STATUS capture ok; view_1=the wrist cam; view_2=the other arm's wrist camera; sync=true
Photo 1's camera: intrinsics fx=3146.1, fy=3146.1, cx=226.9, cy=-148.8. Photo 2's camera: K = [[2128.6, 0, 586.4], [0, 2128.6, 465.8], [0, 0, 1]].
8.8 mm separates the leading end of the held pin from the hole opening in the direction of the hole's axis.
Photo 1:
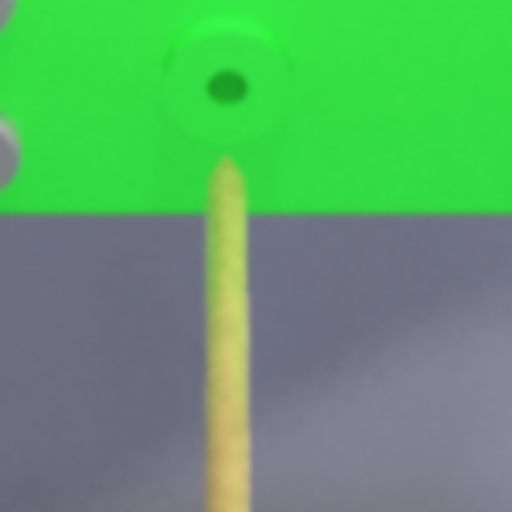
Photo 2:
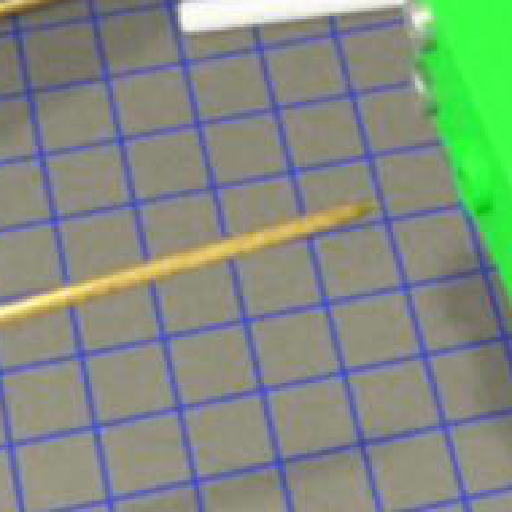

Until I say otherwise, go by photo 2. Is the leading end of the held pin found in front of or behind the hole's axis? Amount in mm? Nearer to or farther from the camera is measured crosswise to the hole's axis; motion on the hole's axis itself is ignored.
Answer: 0.0 mm

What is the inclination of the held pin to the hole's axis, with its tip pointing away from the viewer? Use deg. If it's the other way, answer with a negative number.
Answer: 0.2

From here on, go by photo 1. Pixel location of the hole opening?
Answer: (227, 88)

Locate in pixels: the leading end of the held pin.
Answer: (226, 158)

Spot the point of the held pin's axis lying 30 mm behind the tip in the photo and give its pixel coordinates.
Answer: (226, 454)

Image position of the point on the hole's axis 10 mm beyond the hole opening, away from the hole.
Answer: (227, 169)

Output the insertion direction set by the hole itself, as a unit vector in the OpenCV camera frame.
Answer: [0.00, -0.41, 0.91]

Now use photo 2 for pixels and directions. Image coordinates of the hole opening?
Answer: (462, 179)

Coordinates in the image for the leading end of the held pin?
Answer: (381, 202)

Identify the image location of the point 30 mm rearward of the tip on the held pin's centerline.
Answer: (95, 286)

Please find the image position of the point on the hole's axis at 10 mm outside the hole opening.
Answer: (370, 207)

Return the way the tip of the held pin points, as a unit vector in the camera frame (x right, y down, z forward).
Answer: [0.93, -0.31, 0.20]

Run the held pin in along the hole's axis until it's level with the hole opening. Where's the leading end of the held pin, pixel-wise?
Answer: (462, 178)

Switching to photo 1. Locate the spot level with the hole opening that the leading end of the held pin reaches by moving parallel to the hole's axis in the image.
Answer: (226, 86)
